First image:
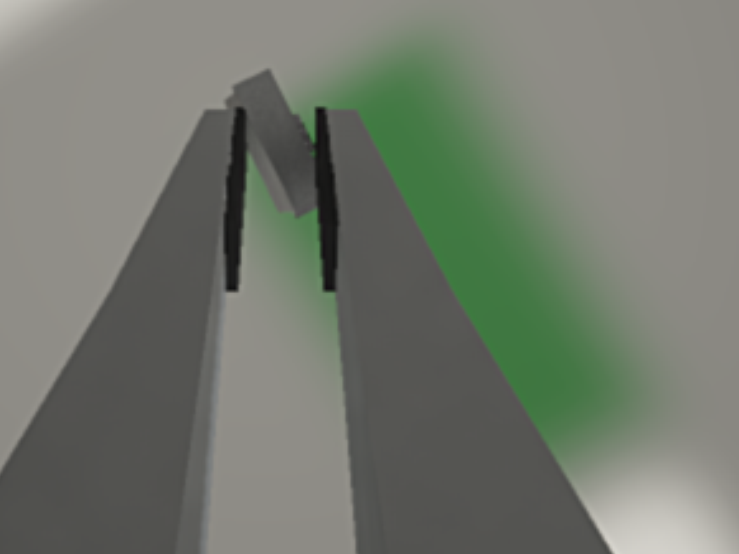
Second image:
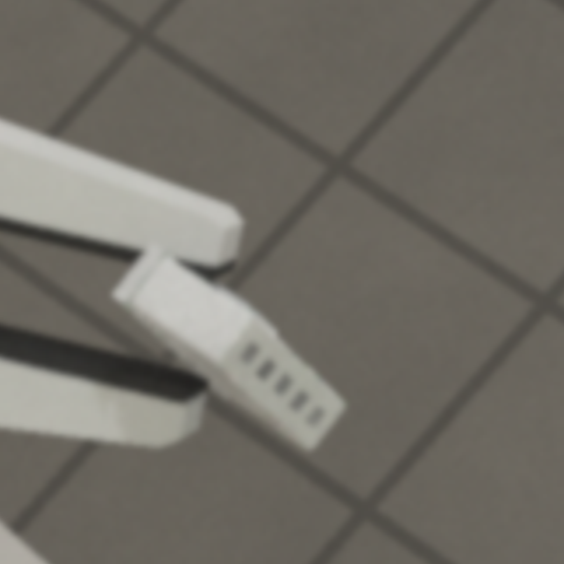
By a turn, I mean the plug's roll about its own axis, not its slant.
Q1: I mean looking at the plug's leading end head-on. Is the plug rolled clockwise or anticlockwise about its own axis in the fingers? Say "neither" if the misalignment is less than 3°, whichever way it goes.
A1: Clockwise
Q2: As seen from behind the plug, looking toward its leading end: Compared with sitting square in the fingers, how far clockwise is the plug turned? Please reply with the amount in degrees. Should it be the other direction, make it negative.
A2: -27
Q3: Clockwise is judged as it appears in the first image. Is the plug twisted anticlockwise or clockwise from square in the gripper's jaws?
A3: Anticlockwise
